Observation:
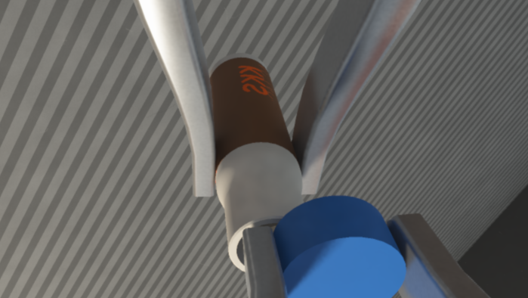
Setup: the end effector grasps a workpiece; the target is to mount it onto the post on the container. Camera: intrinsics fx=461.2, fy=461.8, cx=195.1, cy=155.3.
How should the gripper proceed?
Move the workpiece 11.9 mm to the left and 1.4 mm away from the viewer. Then guide it straight on.
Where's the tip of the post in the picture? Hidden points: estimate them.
(271, 249)
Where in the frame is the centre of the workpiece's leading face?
(327, 237)
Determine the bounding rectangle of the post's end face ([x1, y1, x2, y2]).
[228, 217, 315, 277]
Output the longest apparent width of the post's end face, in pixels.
87 px
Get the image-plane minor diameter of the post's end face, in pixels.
60 px
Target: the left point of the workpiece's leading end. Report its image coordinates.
(272, 249)
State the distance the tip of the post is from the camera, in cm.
10.4 cm
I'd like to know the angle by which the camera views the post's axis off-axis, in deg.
48°
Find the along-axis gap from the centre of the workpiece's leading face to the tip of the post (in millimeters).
1.5 mm
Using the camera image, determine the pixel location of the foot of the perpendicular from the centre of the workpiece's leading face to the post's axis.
(272, 254)
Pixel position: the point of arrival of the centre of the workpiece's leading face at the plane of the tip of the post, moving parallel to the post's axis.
(325, 232)
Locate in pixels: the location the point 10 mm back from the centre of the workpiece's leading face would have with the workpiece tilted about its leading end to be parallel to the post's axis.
(340, 274)
